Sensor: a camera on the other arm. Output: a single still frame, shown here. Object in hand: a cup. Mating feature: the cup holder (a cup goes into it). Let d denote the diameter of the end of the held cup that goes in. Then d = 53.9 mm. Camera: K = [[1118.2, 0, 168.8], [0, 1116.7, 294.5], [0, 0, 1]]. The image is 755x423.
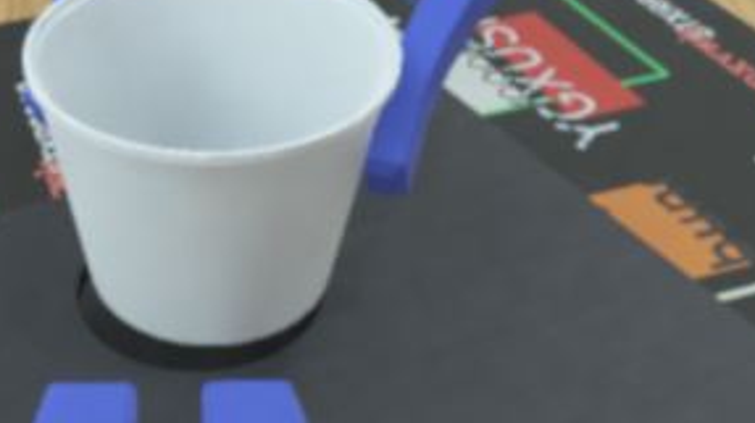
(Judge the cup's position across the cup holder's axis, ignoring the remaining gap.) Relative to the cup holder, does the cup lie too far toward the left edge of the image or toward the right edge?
It lies too far toward the right edge.
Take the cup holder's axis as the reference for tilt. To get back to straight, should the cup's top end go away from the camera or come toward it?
Away
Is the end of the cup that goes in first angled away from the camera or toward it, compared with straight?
away
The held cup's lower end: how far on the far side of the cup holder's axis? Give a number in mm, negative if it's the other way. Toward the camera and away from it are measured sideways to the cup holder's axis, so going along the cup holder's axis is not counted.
3.5
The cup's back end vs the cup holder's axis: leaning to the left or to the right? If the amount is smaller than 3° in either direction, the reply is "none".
none
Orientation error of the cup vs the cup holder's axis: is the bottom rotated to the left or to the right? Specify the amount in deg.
left, 2°
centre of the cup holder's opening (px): (200, 284)
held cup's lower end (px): (210, 260)
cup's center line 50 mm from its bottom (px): (211, 69)
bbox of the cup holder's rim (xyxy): [76, 210, 323, 371]
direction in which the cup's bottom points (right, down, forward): [0.02, 0.73, 0.68]
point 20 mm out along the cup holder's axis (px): (197, 213)
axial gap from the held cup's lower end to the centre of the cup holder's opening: 4.1 mm
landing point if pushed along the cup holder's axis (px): (210, 273)
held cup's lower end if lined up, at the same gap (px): (199, 270)
